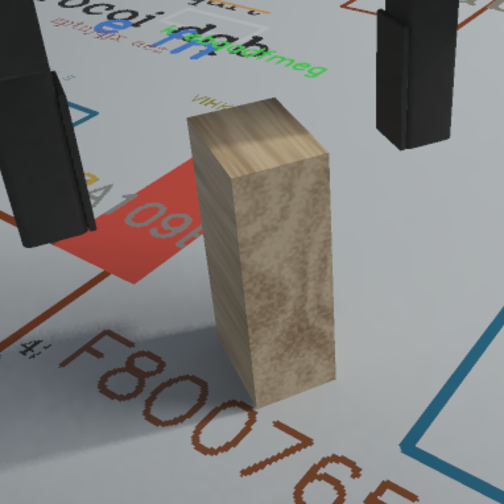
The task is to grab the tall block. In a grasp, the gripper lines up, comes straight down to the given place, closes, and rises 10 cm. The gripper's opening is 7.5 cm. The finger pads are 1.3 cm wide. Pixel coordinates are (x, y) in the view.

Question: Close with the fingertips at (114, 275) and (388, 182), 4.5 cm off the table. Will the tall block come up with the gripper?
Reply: Yes
